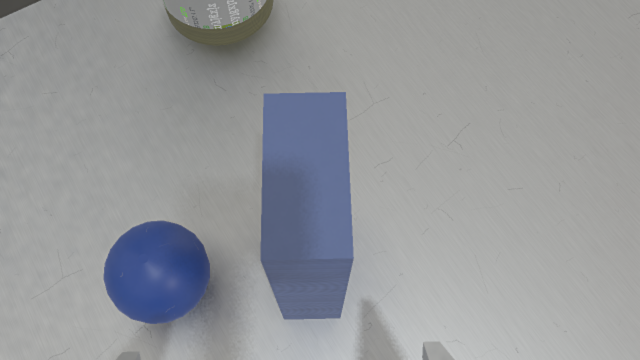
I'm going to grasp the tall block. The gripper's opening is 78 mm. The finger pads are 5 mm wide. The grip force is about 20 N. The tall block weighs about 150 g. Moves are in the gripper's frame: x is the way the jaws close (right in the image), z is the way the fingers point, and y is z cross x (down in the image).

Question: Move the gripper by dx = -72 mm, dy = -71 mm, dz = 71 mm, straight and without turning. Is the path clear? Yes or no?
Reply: No

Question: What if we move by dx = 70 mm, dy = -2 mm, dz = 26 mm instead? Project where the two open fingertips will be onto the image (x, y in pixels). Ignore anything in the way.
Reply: [380, 292] and [623, 284]

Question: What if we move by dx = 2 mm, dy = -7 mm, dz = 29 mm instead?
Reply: [170, 279] and [413, 272]

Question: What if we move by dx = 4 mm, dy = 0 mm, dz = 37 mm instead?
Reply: [181, 283] and [411, 276]

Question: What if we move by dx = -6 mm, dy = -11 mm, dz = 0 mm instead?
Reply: [112, 328] and [402, 318]

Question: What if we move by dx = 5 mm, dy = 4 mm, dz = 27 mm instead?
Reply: [181, 313] and [421, 305]

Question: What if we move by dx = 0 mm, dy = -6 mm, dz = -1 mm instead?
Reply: [137, 344] and [424, 334]

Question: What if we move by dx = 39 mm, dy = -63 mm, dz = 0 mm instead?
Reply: [270, 136] and [602, 127]
